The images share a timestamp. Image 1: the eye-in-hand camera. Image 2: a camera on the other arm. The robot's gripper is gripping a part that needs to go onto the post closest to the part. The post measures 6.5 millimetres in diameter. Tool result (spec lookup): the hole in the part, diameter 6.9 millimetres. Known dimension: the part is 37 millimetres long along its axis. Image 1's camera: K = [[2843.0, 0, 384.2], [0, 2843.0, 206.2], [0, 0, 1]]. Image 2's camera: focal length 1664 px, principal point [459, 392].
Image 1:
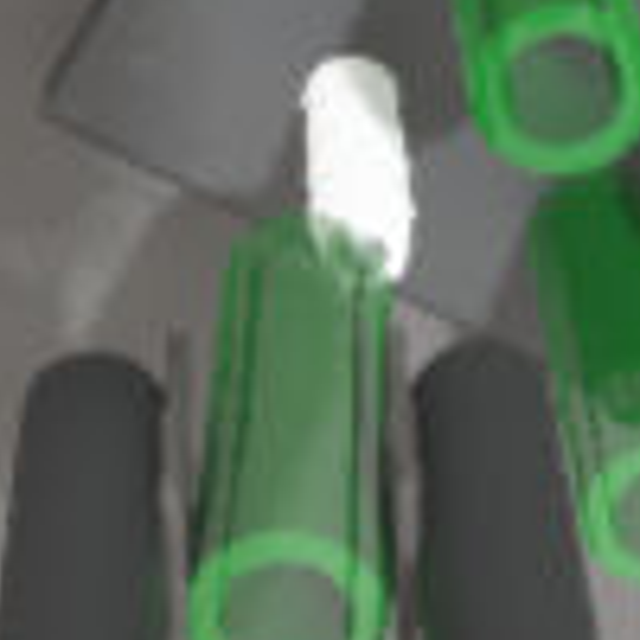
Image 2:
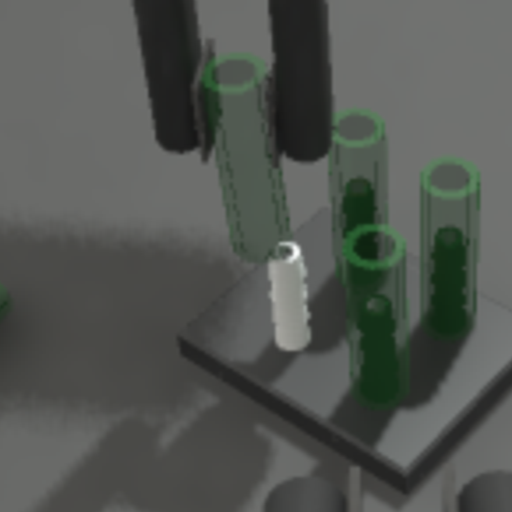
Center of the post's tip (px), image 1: [364, 254]
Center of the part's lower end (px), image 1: [307, 284]
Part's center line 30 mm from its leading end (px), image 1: [291, 542]
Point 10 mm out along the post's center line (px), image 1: [370, 333]
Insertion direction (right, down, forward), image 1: [-0.04, -0.45, 0.89]
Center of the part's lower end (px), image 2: [262, 244]
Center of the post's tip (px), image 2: [284, 252]
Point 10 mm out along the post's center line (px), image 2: [280, 211]
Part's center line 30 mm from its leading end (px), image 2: [240, 108]
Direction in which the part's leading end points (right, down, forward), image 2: [0.03, 0.66, 0.75]
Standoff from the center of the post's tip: 2 mm
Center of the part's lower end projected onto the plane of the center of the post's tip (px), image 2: [263, 253]
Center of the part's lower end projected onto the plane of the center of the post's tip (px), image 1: [306, 266]
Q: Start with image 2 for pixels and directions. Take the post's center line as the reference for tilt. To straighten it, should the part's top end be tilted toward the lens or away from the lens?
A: Toward the lens, 2 degrees.
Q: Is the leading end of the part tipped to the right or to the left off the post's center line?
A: Right
